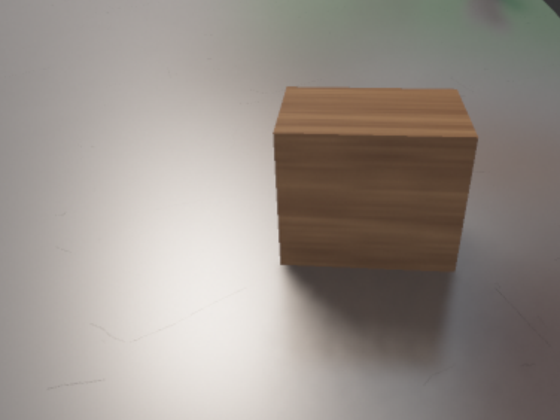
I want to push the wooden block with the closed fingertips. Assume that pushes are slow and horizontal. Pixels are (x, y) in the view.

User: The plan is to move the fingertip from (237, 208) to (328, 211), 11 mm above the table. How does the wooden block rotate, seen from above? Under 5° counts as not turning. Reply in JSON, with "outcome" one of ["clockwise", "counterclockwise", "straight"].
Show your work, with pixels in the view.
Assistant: In the view, it goes mostly right.
The center of mass is at (368, 176). Projected to the push's height, it's at (366, 212).
The push's line passes through the center of mass.
Pushing right, through the center of mass, slides it with almost no turn.
Answer: {"outcome": "straight"}
